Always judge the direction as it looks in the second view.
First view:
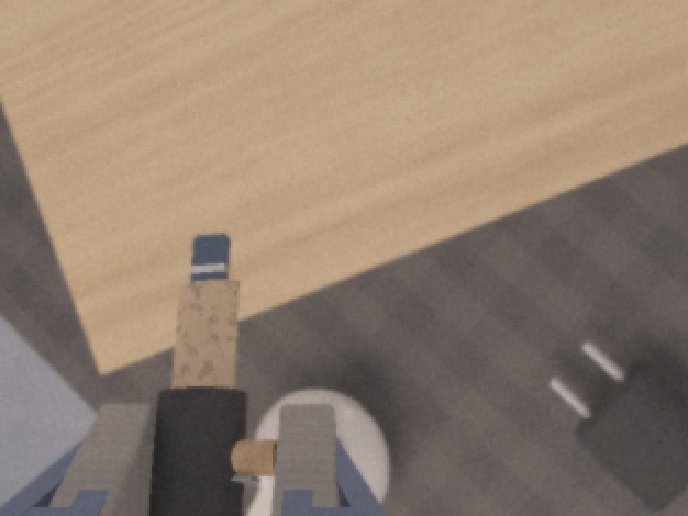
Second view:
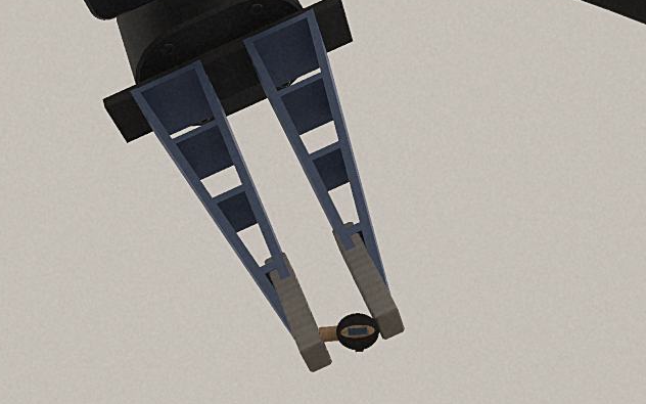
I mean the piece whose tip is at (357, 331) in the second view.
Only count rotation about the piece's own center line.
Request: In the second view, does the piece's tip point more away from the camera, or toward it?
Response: Toward
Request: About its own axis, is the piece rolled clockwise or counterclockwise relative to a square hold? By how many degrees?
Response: Clockwise, 19 degrees
